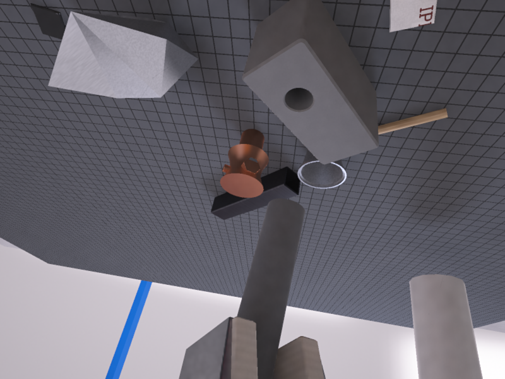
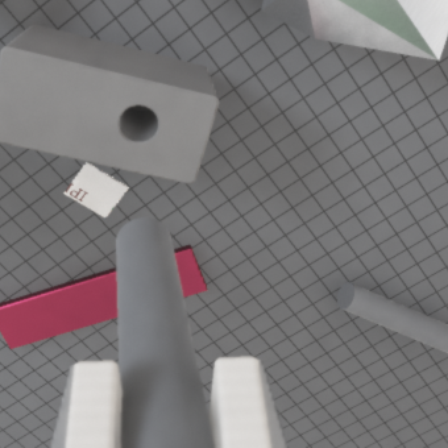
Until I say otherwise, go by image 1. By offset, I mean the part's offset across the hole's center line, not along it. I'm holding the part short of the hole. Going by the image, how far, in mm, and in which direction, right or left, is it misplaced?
1.1 mm, right
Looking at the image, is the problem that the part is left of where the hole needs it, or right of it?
It's right of it.
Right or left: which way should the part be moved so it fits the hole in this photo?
left
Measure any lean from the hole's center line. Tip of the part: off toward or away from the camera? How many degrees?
Away, 2°
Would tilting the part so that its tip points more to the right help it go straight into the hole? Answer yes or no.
no
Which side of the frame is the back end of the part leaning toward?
Left
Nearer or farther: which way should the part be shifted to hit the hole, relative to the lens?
Farther
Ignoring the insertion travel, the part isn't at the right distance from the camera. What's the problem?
It's too close to the camera.
